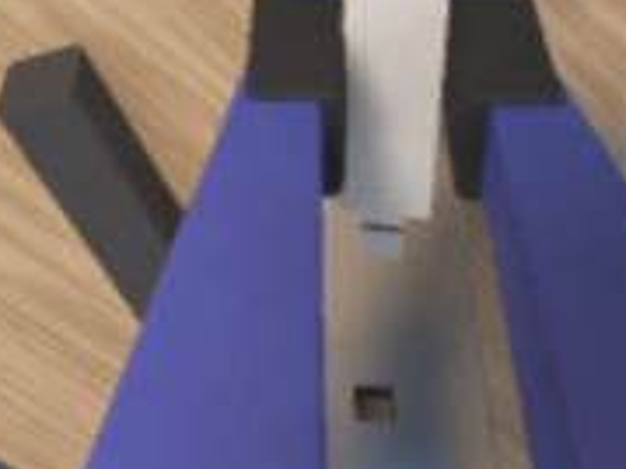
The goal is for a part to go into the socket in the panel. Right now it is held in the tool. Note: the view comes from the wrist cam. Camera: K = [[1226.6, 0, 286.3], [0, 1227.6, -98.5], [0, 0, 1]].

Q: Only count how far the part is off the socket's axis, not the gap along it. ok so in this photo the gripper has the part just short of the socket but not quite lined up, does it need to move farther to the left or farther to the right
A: farther to the right

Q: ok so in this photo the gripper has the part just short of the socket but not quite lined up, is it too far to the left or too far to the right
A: too far to the left

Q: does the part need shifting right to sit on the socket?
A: yes

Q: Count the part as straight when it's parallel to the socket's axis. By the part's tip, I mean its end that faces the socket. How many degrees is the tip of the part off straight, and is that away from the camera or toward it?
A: 7°, toward the camera

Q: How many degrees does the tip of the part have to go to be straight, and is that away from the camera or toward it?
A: 7°, away from the camera

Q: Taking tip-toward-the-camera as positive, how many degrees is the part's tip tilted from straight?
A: 7 degrees

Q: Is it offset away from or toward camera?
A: Away

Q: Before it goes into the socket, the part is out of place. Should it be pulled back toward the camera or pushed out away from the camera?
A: Pulled back

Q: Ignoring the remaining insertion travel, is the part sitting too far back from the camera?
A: Yes.
